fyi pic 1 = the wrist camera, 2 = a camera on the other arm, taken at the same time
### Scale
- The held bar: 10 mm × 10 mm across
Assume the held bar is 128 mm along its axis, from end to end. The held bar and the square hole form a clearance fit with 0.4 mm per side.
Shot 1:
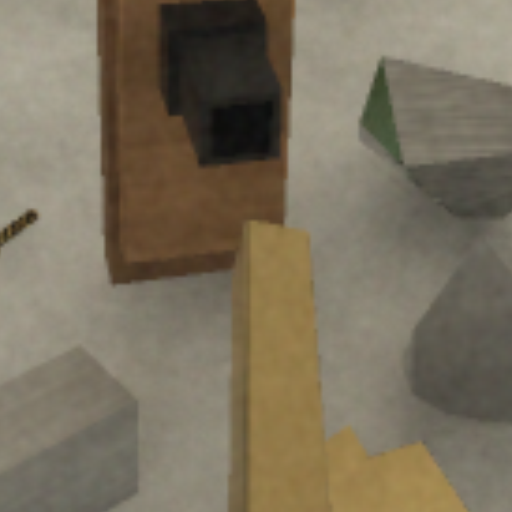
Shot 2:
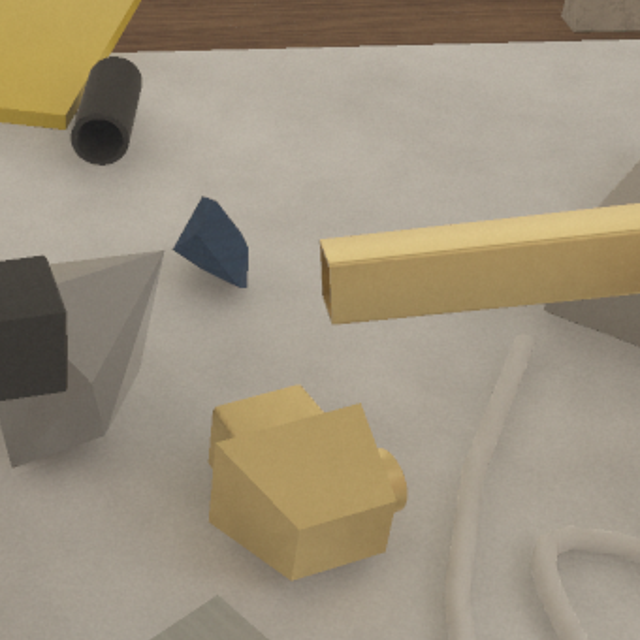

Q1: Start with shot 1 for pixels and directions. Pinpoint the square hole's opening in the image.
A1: [241, 130]

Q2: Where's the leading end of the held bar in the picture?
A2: [270, 253]

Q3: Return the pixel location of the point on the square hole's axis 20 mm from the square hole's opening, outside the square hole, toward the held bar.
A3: [267, 195]

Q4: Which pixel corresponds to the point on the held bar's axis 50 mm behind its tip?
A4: [276, 467]

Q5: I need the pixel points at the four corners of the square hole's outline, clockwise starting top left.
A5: [211, 107], [272, 101], [270, 152], [211, 158]

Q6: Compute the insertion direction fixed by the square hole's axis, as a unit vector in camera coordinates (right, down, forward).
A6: [-0.26, -0.50, 0.83]

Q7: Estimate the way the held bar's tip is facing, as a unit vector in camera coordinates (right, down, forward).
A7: [-0.04, -0.39, 0.92]

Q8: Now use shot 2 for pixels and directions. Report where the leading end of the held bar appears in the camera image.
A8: [325, 281]

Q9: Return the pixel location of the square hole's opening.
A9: [57, 322]

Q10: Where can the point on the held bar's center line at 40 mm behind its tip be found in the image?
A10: [614, 250]

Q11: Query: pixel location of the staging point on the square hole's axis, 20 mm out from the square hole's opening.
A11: [187, 304]

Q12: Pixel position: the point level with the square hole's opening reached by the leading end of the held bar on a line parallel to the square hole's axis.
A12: [63, 318]

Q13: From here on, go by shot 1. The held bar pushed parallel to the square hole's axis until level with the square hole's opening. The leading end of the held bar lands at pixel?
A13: [217, 113]

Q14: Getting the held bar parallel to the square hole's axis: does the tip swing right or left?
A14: Left

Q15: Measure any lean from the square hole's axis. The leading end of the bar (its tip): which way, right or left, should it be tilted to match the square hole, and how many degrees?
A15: Left, 10°

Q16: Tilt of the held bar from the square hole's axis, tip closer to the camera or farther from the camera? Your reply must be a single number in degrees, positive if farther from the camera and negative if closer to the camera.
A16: 11

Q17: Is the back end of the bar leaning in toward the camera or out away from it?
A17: toward

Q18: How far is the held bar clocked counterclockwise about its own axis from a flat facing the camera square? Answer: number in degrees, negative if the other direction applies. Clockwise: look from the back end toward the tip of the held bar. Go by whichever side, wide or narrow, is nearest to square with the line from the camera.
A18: -14

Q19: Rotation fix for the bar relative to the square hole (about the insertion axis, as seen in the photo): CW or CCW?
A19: CCW

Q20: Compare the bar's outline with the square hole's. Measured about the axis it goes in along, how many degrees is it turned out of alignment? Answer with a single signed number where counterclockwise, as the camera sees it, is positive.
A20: -12 degrees

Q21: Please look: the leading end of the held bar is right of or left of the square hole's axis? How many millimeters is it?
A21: Left, 2.8 mm

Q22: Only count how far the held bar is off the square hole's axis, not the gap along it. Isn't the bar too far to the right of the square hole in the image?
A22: No

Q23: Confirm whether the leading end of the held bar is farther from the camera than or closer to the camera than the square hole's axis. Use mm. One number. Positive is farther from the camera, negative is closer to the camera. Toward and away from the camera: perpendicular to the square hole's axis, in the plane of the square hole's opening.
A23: -5.1

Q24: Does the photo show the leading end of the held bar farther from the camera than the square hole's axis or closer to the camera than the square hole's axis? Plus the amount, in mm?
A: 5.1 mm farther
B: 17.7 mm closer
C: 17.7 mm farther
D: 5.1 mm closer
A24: D

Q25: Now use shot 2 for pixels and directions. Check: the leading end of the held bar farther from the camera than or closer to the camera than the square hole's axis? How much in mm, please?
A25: Closer, 5.8 mm

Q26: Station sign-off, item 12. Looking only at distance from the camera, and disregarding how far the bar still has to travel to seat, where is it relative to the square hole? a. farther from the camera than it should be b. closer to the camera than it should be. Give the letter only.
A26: b
